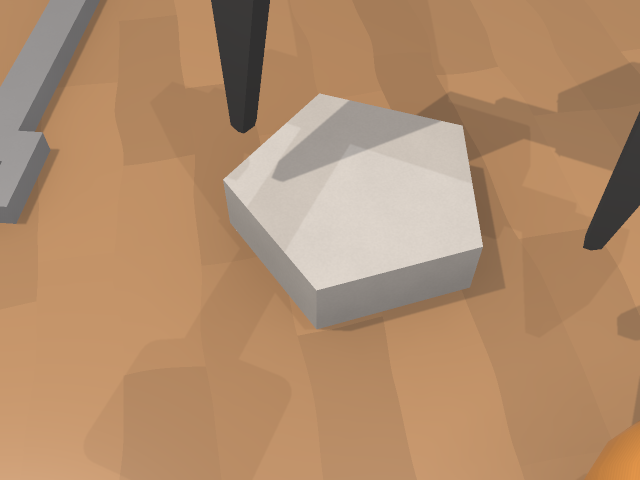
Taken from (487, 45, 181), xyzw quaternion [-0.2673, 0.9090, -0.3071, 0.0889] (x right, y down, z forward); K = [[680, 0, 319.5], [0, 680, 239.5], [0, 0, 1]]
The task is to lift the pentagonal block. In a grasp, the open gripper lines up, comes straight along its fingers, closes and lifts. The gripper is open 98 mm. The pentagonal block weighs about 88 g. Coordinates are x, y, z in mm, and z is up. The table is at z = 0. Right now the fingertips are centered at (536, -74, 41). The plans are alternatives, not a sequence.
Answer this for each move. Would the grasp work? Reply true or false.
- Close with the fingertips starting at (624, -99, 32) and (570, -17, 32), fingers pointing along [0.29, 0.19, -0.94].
false
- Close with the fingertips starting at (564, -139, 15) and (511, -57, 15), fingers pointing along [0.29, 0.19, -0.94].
true
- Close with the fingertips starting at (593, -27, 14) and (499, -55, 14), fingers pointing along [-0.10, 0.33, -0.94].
false
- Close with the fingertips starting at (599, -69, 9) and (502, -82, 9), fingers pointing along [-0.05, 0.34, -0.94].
true
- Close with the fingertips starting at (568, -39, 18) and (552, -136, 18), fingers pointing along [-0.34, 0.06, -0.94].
true
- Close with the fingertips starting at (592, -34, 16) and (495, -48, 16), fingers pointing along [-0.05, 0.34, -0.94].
false
